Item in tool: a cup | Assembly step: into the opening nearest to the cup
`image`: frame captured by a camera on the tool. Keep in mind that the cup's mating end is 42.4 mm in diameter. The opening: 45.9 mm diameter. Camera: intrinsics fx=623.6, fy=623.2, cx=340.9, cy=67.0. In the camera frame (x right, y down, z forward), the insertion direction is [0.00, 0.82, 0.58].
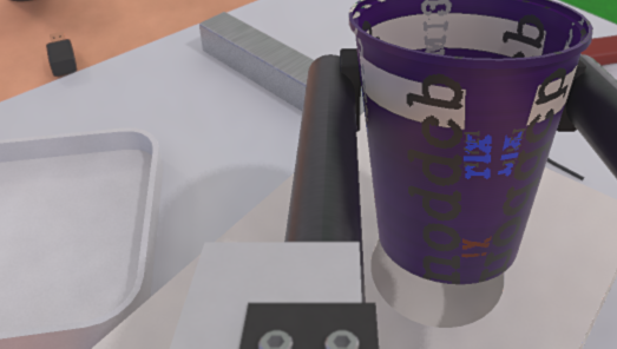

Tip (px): [447, 236]
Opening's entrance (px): [436, 266]
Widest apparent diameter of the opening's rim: 136 px
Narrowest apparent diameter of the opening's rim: 109 px
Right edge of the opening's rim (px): [504, 281]
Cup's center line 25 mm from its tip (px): [453, 166]
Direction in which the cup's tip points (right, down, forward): [-0.01, 0.92, 0.39]
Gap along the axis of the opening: 27 mm
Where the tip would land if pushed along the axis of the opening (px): [439, 289]
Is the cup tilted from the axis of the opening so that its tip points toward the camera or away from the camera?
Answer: Toward
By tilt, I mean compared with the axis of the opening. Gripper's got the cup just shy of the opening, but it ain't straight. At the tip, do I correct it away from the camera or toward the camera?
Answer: Away
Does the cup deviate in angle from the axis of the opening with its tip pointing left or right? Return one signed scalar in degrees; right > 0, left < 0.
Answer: 3
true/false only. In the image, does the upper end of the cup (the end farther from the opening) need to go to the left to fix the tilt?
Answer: false
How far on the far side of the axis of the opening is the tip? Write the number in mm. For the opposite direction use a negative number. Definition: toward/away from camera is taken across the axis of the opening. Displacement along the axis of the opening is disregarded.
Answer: -9
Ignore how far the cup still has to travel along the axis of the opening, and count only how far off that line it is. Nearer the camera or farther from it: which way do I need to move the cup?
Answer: Farther from it.
